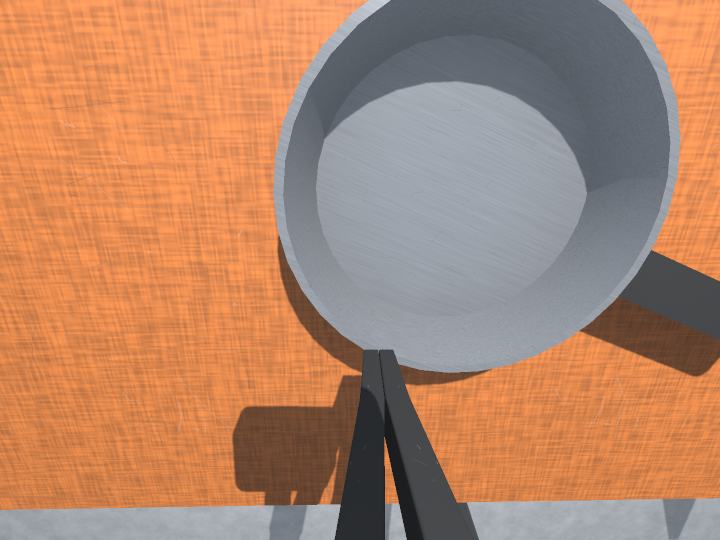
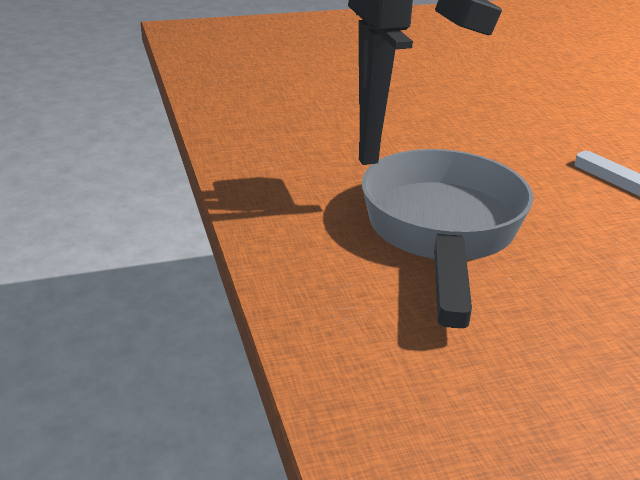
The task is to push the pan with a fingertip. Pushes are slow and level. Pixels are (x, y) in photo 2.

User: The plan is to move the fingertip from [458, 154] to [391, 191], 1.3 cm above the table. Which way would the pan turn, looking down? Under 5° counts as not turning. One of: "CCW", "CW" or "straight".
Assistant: CCW
